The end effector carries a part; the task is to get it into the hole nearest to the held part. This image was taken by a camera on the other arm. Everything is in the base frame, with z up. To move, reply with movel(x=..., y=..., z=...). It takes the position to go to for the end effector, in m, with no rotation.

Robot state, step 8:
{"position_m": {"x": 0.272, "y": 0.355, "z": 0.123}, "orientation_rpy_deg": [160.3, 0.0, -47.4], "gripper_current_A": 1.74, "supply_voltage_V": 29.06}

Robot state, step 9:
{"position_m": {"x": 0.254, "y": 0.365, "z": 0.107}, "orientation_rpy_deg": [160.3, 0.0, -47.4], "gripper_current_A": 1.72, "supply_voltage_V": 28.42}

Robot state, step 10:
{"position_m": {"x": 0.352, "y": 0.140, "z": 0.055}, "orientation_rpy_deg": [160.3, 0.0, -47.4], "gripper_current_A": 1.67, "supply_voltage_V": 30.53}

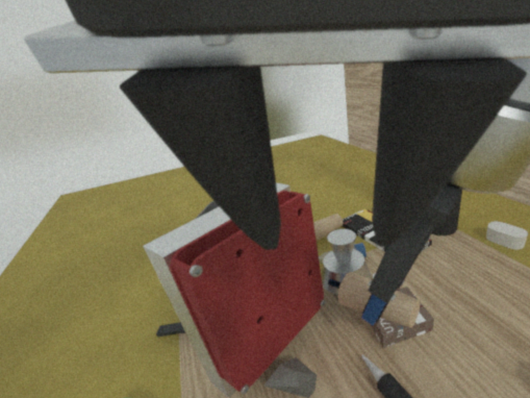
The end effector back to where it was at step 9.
movel(x=0.254, y=0.365, z=0.107)
